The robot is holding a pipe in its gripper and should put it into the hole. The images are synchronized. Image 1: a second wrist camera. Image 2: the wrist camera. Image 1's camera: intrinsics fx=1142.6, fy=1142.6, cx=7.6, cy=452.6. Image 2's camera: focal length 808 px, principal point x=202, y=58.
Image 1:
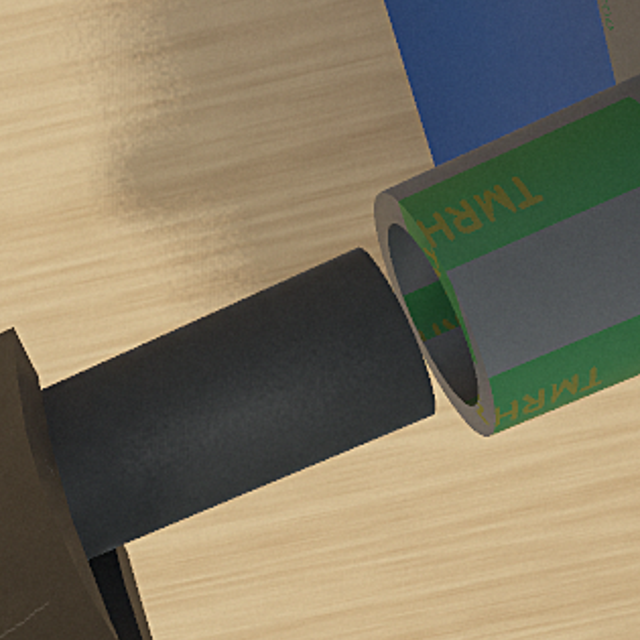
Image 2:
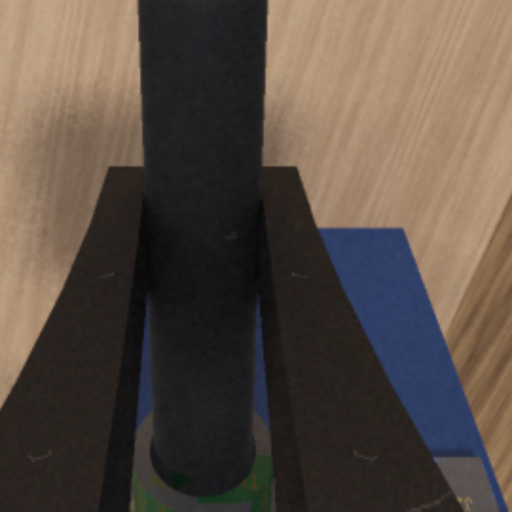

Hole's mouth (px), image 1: x=431, y=315
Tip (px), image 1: x=394, y=331
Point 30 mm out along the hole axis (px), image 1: x=108, y=455
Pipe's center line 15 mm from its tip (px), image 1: x=230, y=402
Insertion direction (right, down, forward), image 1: [0.90, -0.40, -0.17]
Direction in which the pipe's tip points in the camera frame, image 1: [0.90, -0.40, -0.17]
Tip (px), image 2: x=202, y=434
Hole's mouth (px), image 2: x=202, y=448
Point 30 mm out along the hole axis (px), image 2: x=202, y=302
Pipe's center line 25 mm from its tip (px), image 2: x=202, y=311
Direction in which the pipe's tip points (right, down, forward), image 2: [0.00, 0.91, 0.42]
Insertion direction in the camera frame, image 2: [0.00, 0.91, 0.42]
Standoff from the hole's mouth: 3.3 mm
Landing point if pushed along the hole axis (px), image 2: x=202, y=448
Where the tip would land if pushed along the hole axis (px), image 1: x=431, y=315

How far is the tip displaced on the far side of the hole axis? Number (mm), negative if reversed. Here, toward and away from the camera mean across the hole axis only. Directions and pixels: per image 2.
0.0

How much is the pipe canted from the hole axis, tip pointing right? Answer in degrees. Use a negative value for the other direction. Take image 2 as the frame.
0
